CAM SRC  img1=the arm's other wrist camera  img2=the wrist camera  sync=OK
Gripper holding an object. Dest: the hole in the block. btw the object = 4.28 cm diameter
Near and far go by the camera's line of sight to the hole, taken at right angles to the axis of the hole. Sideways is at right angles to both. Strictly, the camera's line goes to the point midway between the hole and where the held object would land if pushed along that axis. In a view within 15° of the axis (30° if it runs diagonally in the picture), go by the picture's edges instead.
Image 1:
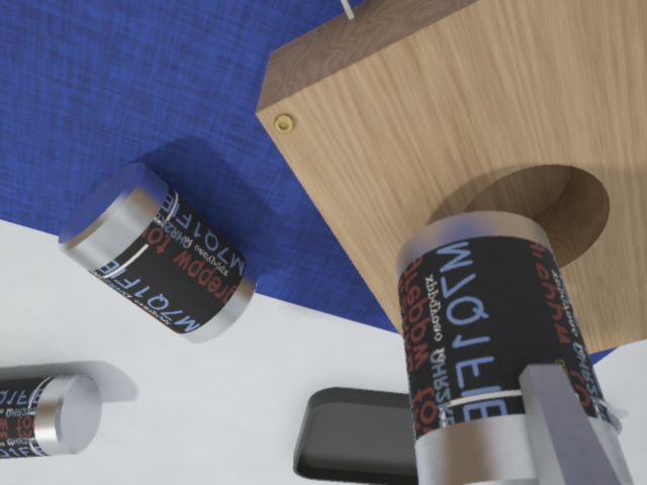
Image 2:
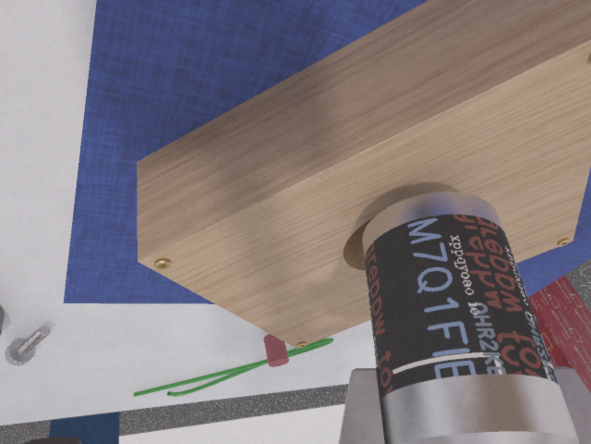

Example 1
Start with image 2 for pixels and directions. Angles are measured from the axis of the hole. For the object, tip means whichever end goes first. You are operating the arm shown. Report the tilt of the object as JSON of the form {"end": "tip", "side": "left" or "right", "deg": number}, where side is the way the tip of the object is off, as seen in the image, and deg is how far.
{"end": "tip", "side": "right", "deg": 11}
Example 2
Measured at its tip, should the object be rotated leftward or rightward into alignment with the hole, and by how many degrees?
Leftward, 11°
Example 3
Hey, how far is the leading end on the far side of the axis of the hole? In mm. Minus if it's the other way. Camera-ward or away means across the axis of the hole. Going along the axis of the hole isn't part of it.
-19.4
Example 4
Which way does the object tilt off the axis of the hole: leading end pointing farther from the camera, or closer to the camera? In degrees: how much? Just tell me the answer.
farther, 6°
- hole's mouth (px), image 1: [530, 227]
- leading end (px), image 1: [468, 253]
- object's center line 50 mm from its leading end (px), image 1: [507, 430]
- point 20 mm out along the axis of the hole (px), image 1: [553, 273]
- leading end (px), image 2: [427, 230]
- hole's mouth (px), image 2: [400, 239]
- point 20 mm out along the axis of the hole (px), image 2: [421, 285]
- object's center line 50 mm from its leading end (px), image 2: [463, 389]
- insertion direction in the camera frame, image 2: [-0.22, -0.79, 0.58]
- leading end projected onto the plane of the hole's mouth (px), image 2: [414, 203]
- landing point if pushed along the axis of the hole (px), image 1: [460, 228]
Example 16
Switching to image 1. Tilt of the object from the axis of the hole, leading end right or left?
right
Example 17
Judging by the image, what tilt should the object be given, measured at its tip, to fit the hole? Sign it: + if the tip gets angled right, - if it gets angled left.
-6°
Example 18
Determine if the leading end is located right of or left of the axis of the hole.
left
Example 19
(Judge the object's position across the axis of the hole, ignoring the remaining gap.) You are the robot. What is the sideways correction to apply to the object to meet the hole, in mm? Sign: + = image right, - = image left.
+19.1 mm
